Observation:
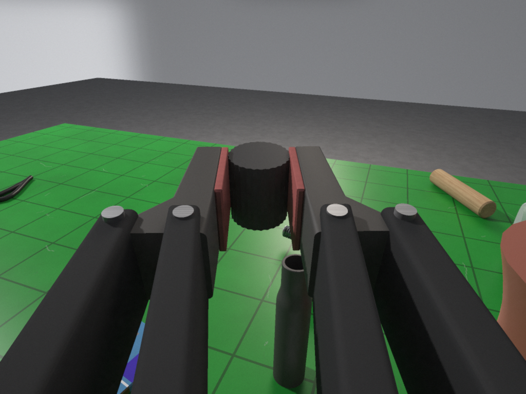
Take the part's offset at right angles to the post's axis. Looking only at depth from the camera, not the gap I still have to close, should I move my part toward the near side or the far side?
Toward the far side.
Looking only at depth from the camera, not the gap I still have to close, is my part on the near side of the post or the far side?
It's on the near side.
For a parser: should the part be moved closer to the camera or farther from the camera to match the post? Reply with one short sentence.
It should be moved farther from the camera.
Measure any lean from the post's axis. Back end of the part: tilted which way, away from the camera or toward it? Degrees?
Toward the camera, 7°
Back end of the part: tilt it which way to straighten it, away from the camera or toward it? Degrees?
Away from the camera, 7°
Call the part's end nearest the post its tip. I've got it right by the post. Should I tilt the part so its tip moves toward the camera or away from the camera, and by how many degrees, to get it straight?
Tip toward the camera, 7°
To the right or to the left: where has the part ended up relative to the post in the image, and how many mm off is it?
To the left, 15.4 mm
